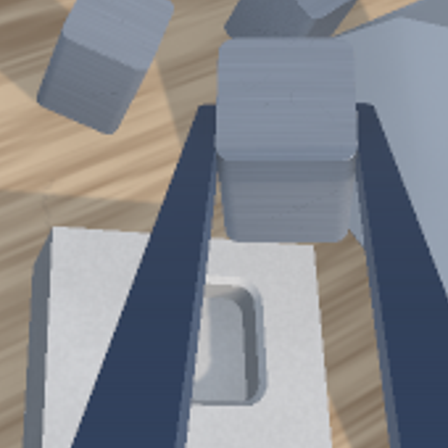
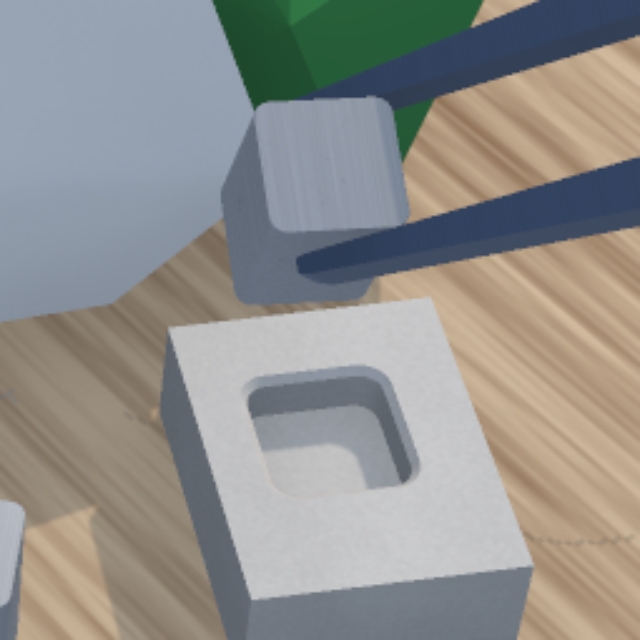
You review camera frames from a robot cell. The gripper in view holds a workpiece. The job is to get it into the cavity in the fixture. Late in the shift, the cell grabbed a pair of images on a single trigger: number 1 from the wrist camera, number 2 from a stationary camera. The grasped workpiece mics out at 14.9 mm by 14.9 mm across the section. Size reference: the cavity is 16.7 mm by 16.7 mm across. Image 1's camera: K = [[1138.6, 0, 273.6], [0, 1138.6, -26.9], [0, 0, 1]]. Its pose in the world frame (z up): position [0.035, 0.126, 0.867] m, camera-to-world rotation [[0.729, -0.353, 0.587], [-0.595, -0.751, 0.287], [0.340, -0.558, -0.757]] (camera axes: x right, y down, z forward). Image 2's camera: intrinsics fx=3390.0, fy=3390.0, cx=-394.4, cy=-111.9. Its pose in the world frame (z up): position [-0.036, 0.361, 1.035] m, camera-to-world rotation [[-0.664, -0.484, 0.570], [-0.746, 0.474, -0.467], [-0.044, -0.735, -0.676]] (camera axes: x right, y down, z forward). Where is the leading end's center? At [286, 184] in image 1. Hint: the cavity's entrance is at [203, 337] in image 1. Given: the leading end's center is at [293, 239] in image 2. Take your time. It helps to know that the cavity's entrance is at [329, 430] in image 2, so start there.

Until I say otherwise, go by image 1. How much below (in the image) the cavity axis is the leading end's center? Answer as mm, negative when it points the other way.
-7.6
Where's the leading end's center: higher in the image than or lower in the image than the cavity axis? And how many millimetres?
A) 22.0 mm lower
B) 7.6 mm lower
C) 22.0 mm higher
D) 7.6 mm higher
D
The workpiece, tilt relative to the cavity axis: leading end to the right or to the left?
right
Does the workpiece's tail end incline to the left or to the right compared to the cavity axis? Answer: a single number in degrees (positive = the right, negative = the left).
-20
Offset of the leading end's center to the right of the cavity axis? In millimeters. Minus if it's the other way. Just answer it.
-0.5
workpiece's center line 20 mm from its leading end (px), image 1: [286, 107]
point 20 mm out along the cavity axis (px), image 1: [249, 288]
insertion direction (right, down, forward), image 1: [-0.34, 0.56, 0.76]
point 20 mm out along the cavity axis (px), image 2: [346, 321]
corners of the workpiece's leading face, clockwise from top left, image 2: [218, 181], [349, 174], [369, 299], [236, 306]
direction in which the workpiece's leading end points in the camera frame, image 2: [0.00, 0.45, 0.89]
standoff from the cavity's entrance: 35.3 mm
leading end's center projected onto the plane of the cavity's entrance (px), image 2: [265, 438]
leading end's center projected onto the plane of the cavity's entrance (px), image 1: [202, 285]
